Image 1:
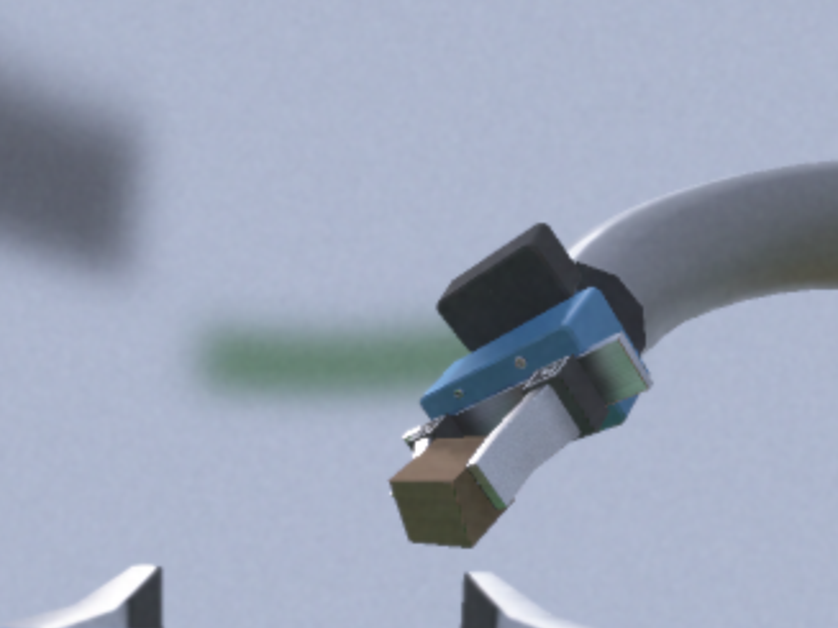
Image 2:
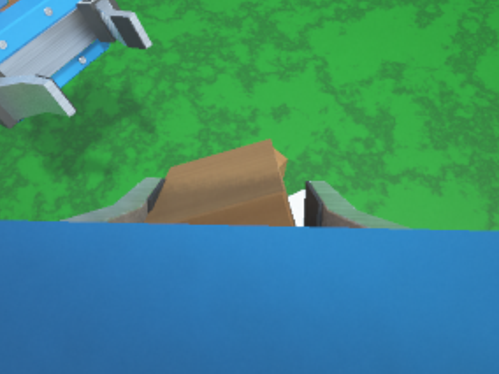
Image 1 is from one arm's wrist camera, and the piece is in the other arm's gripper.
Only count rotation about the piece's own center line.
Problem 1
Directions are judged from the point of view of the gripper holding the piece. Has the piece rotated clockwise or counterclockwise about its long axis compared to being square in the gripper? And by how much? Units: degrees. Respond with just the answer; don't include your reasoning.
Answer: Counterclockwise, 18.1°
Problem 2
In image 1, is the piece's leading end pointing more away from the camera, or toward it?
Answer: Toward
